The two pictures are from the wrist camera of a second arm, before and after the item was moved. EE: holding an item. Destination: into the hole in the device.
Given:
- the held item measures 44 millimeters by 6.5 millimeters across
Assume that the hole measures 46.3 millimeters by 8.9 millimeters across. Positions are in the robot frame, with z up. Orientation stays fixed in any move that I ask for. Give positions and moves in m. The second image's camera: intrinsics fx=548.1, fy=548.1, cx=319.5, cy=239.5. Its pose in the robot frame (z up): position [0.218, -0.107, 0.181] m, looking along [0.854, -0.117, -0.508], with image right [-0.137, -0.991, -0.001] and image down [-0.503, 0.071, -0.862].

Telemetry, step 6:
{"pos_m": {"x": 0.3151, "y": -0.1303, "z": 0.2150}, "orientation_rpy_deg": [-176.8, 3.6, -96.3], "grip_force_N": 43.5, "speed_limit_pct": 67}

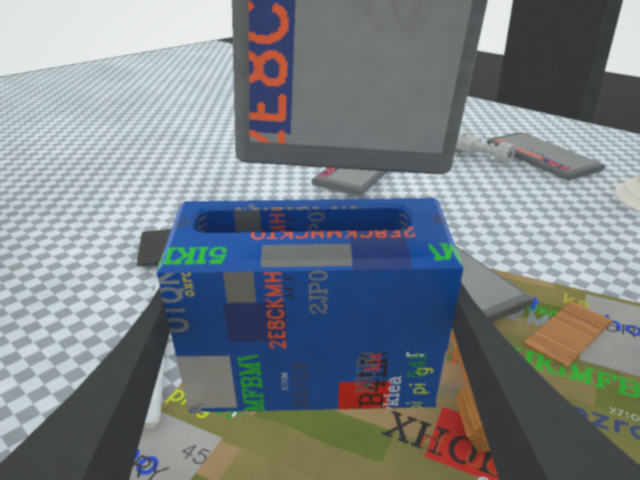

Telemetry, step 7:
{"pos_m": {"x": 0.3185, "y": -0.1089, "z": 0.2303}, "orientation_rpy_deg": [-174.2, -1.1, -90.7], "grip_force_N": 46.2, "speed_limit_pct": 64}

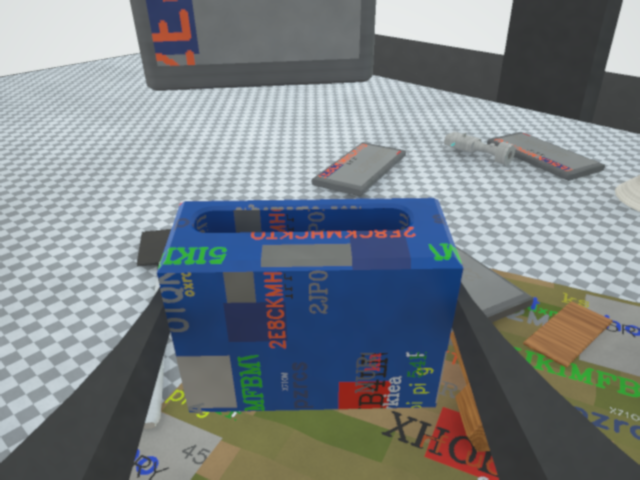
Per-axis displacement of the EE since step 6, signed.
{"x": 0.0034, "y": 0.0214, "z": 0.0153}
